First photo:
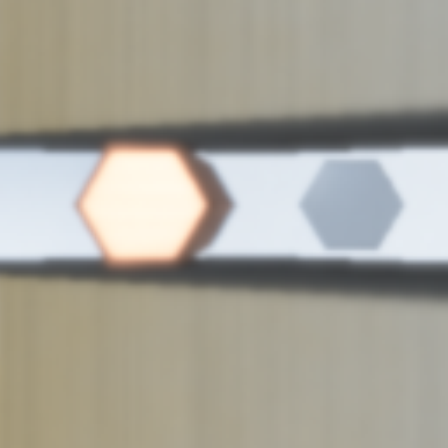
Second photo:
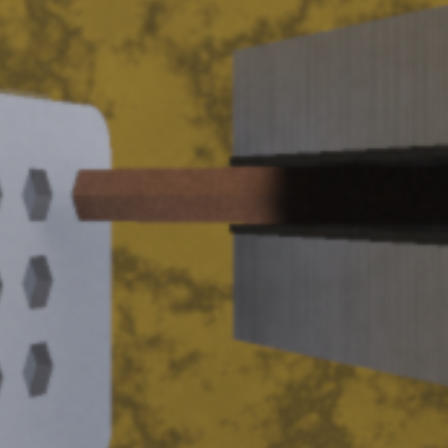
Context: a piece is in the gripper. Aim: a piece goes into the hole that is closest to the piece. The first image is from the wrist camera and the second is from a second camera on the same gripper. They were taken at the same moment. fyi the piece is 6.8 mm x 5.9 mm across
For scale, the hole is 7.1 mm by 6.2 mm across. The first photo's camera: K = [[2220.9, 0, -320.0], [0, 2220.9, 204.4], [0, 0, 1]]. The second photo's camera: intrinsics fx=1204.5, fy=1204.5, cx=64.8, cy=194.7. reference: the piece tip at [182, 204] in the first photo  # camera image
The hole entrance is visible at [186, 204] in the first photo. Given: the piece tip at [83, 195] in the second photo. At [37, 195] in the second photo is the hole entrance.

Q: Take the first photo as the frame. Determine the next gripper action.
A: It's lined up and straight, so guide it straight in.
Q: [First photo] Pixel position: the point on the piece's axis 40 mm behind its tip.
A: [148, 204]
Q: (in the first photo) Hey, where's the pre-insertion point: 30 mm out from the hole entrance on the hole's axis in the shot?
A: [164, 206]
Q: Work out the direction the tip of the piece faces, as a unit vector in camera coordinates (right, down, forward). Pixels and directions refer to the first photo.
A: [0.26, 0.00, 0.97]
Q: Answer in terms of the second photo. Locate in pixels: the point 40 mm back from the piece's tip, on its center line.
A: [442, 195]
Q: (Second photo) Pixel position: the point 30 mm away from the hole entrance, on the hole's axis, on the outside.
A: [284, 194]
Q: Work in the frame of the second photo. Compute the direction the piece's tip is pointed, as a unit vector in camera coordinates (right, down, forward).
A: [-0.87, 0.00, 0.49]
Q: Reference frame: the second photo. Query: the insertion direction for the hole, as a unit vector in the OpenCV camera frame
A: [-0.87, 0.00, 0.49]
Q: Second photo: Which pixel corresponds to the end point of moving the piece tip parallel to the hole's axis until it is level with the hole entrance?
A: [37, 195]
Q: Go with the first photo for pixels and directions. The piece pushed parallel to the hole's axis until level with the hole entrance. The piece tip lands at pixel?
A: [186, 204]
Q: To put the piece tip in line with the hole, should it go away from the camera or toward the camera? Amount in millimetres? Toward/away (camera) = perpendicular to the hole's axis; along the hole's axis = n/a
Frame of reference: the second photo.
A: 0 mm
